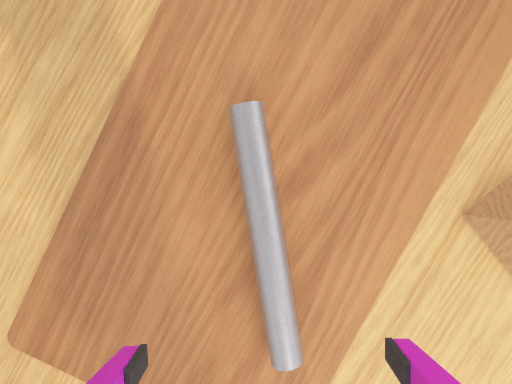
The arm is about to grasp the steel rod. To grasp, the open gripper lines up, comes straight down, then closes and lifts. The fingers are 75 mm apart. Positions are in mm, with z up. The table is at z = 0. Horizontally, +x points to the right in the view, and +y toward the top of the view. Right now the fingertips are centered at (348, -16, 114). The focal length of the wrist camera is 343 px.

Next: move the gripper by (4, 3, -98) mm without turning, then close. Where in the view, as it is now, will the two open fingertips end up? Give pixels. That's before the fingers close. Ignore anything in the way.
(206, 258) and (331, 254)

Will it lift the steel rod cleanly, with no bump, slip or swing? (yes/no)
no

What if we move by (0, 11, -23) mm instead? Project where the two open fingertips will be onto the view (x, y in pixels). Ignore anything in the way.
(166, 294) and (363, 288)

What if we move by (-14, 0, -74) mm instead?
(167, 277) and (307, 272)

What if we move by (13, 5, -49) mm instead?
(210, 283) and (374, 278)

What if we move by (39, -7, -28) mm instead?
(268, 332) and (457, 326)

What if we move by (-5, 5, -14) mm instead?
(147, 319) and (357, 313)

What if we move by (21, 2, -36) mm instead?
(226, 303) and (405, 298)

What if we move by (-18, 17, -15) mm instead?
(110, 286) and (319, 280)

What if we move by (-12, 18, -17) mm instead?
(129, 281) and (336, 275)
